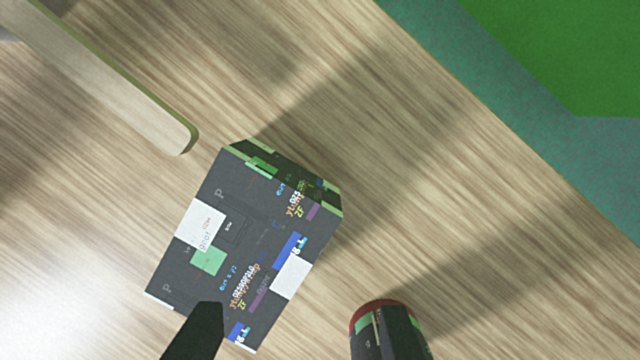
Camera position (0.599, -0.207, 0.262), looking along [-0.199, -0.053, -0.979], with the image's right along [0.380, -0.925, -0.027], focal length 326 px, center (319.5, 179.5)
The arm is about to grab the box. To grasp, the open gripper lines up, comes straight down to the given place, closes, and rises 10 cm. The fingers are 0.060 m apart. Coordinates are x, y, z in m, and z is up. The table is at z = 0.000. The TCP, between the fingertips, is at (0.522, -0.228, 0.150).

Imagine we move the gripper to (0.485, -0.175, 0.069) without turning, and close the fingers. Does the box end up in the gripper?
No
